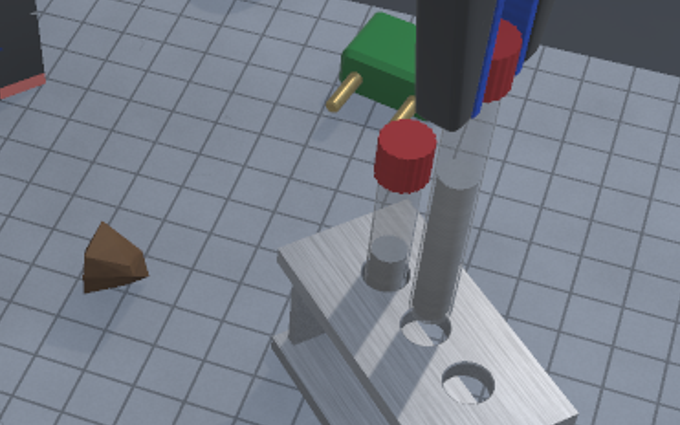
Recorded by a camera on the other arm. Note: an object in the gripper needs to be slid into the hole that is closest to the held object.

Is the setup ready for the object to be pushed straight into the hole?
Yes. It's lined up and straight, so push it straight in.
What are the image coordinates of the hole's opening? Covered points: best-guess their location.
[425, 326]
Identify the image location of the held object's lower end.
[430, 309]
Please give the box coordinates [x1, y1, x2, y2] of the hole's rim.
[401, 307, 449, 345]
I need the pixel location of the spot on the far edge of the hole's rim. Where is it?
[429, 307]
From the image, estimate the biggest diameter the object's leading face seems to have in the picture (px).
40
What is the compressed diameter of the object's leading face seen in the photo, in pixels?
30
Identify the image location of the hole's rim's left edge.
[401, 321]
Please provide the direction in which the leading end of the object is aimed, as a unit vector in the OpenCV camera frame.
[0.02, 0.60, 0.80]
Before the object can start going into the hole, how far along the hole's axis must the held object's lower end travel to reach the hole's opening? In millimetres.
5.5 mm
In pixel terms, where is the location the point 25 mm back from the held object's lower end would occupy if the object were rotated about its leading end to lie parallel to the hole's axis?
[445, 233]
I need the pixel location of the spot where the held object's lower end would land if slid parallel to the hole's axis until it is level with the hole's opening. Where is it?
[426, 324]
